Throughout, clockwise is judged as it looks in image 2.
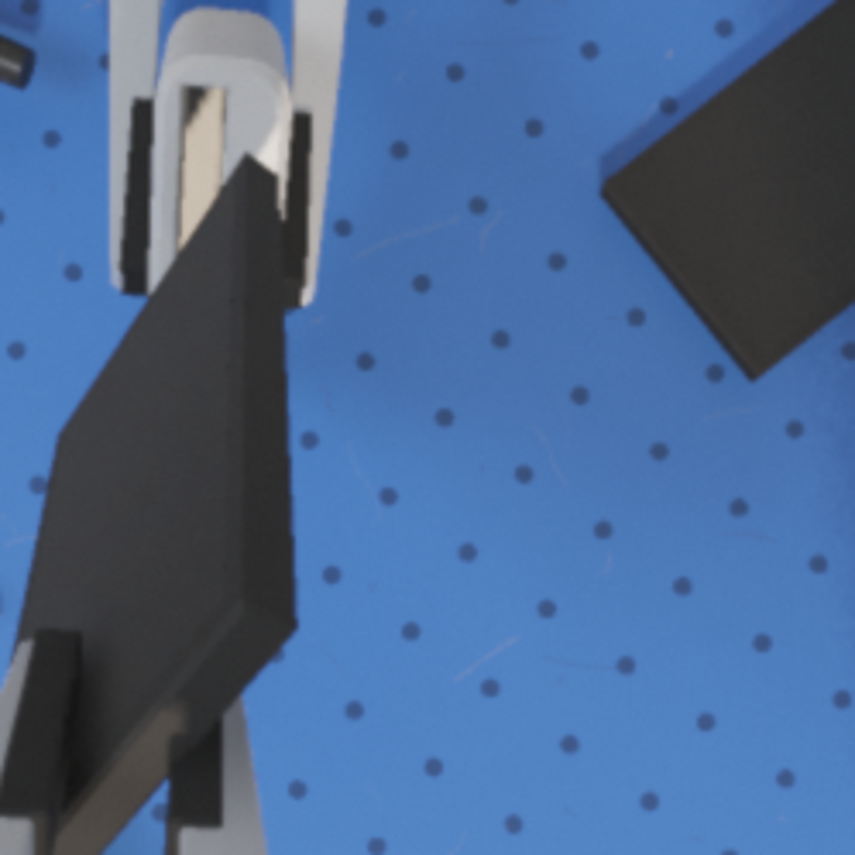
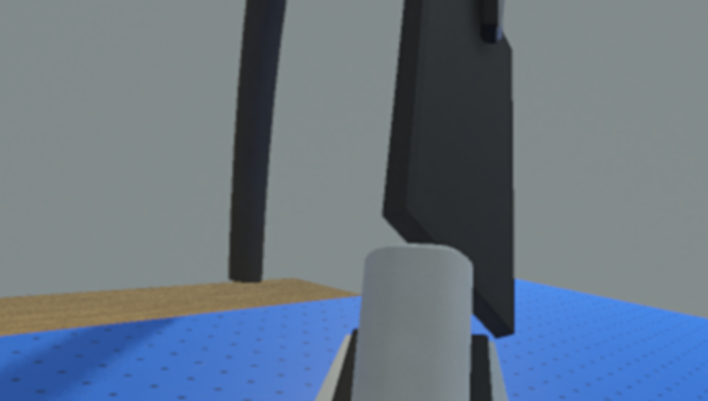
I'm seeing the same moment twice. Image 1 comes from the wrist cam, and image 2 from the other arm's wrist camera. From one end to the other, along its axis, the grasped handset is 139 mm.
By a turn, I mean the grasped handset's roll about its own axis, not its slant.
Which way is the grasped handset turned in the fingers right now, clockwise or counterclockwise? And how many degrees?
30 deg counterclockwise
